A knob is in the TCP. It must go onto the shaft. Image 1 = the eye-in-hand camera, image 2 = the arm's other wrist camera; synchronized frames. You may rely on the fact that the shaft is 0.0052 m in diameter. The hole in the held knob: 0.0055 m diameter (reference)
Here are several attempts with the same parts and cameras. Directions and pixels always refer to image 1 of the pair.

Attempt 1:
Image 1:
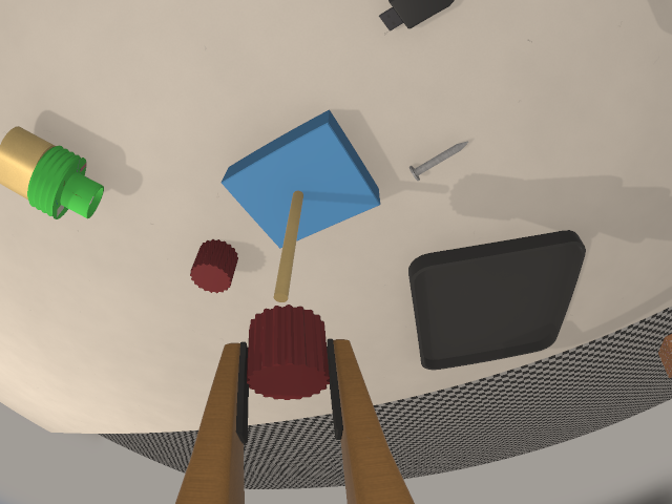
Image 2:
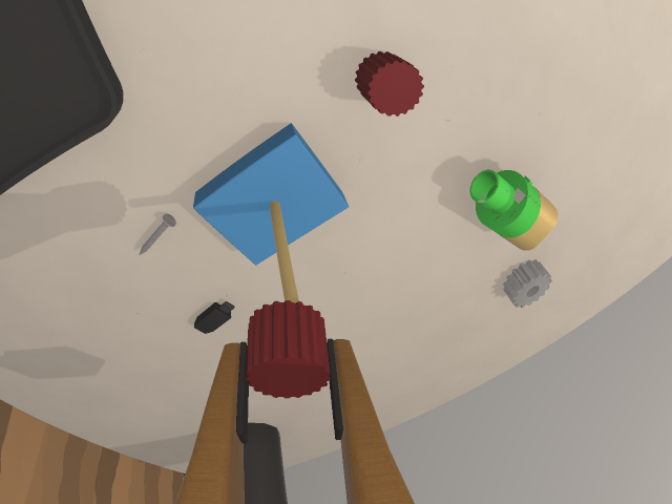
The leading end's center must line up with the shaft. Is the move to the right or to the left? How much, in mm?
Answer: Left, 4 mm

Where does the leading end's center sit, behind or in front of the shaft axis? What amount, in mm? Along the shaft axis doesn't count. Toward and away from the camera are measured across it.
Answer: Behind, 1 mm
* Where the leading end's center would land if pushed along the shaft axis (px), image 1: [290, 301]
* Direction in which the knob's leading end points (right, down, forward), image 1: [-0.09, -0.69, 0.72]

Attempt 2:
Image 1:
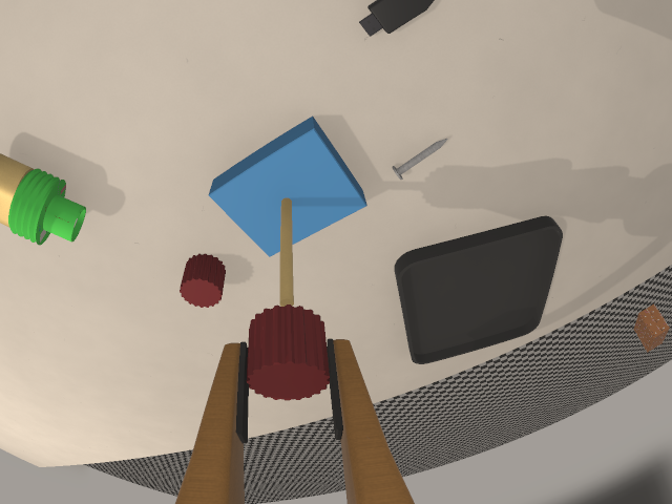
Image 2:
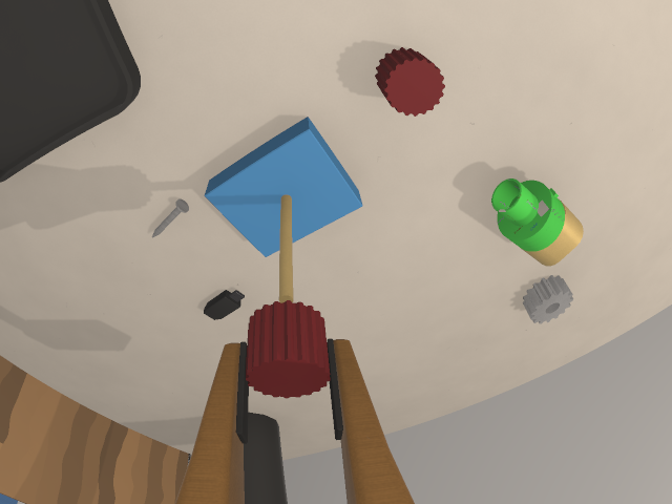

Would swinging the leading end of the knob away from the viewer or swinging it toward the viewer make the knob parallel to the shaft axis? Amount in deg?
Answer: 0°

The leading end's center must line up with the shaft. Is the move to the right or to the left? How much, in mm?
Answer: 0 mm

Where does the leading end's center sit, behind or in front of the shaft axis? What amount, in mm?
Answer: 0 mm
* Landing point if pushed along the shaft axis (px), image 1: [286, 303]
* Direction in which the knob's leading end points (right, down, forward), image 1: [-0.10, -0.67, 0.73]
